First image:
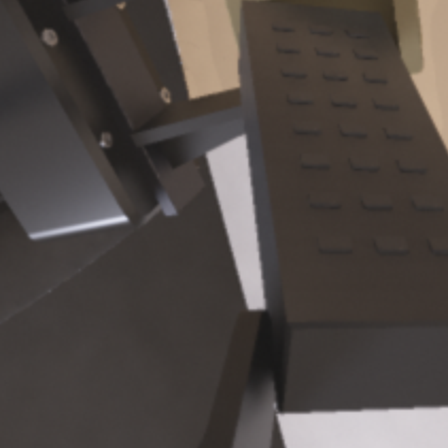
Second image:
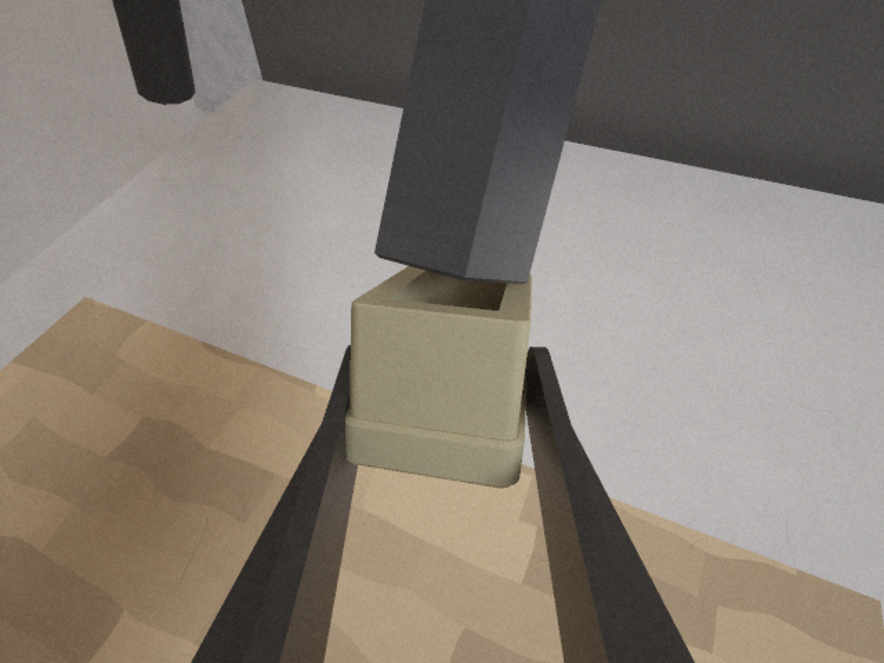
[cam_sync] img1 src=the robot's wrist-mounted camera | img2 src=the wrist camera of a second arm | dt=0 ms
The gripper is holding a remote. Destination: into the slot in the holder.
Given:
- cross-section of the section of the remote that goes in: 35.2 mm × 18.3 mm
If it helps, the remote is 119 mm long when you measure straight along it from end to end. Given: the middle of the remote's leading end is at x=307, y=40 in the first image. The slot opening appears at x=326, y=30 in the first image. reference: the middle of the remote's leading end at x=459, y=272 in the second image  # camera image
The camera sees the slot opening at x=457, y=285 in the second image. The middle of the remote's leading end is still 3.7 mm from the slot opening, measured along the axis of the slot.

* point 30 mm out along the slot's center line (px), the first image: x=323, y=66
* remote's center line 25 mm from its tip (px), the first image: x=320, y=83
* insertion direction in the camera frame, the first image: [-0.04, -0.57, 0.82]
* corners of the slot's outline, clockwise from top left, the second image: x=388, y=299, x=429, y=267, x=509, y=275, x=498, y=311
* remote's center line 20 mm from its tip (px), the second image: x=482, y=172
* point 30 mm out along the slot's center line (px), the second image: x=469, y=136
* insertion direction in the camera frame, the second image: [-0.07, 0.95, 0.29]
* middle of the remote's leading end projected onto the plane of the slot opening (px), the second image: x=457, y=290
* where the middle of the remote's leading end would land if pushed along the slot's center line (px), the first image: x=308, y=36

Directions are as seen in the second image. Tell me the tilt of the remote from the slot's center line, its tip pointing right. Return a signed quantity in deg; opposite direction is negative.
-9

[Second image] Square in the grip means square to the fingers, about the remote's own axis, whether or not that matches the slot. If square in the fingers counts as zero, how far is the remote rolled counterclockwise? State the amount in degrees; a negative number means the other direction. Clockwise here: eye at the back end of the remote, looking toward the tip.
-11

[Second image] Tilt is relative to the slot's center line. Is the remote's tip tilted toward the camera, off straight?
Yes.

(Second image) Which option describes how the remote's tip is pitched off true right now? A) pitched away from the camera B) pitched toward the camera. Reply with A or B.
B

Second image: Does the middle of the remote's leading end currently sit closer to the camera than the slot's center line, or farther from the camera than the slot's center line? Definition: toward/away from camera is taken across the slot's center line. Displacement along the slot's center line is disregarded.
closer

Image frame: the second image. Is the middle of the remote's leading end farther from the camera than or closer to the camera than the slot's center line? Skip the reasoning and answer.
closer

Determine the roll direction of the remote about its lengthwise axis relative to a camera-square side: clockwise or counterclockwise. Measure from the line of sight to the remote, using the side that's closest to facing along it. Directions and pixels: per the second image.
clockwise

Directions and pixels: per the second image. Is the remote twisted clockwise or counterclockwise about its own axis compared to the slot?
clockwise

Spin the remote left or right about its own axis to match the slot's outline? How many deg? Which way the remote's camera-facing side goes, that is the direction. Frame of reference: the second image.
18° right

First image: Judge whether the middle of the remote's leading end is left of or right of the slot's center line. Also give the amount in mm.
4 mm left

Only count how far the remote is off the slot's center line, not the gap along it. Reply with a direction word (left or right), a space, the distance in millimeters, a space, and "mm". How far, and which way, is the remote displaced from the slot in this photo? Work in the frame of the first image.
left 4 mm

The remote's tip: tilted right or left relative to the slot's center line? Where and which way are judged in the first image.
left

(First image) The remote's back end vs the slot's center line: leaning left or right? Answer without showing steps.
right

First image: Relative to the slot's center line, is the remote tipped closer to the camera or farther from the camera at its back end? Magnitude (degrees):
5° farther

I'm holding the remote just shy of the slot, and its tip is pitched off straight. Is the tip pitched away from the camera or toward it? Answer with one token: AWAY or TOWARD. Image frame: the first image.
TOWARD
